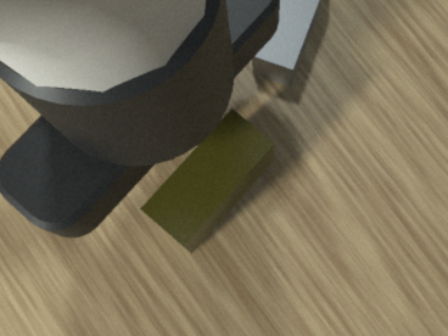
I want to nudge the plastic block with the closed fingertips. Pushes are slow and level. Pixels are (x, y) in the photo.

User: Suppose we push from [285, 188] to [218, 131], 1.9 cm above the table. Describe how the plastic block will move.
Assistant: It slides, and turns counterclockwise by about 50° (seen from above).
